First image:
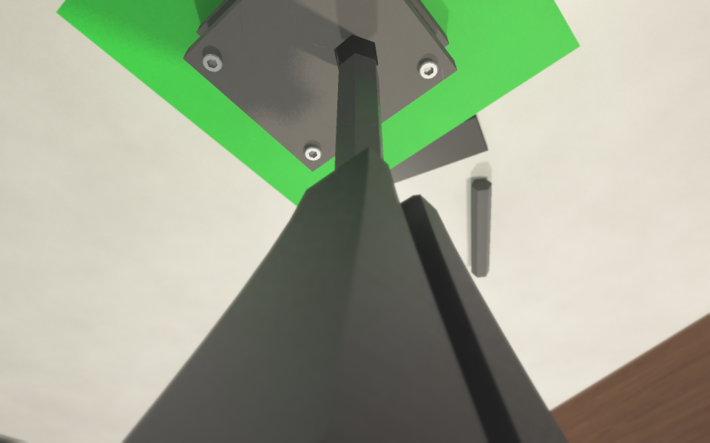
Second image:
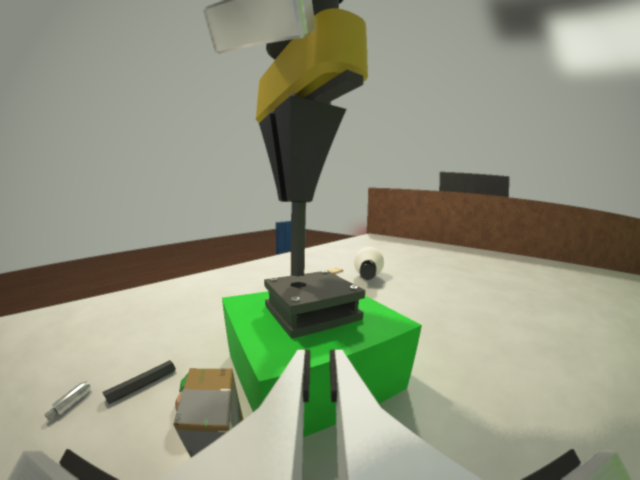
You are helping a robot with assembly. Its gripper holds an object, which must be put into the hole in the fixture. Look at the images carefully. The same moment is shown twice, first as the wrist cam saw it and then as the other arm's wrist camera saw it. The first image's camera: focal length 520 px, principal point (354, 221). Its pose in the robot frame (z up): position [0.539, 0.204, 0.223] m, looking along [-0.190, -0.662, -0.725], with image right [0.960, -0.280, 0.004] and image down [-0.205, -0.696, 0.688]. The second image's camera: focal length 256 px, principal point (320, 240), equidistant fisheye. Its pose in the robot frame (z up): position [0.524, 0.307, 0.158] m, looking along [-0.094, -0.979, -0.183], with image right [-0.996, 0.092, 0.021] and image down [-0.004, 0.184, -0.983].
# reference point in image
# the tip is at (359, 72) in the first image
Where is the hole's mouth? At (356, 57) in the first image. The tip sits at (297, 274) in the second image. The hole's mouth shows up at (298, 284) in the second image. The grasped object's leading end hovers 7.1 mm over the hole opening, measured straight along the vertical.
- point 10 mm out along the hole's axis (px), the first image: (356, 75)
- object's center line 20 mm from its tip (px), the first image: (359, 118)
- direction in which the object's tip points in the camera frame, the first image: [0.00, -0.71, 0.70]
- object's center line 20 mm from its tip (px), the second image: (298, 244)
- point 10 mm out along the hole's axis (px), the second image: (298, 270)
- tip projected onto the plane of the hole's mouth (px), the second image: (297, 284)
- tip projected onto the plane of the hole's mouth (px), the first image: (358, 59)
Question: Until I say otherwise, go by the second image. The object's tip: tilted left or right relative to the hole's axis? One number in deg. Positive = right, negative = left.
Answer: -1
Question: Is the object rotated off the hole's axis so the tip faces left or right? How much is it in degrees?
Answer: 1 deg left
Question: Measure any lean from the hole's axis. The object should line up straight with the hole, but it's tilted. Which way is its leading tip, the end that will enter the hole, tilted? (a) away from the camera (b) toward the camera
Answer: b
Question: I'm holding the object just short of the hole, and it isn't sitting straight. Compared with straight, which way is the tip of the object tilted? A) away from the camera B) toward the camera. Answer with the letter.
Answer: B
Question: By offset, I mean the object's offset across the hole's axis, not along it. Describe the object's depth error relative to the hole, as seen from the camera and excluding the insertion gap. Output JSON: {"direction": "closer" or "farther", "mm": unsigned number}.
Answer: {"direction": "farther", "mm": 0.8}
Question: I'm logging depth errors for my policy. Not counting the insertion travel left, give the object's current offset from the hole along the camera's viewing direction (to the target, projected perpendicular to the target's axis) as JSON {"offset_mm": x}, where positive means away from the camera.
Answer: {"offset_mm": 0.8}
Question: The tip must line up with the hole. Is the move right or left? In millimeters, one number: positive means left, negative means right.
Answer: -0.4
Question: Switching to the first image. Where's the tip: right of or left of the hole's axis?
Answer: right
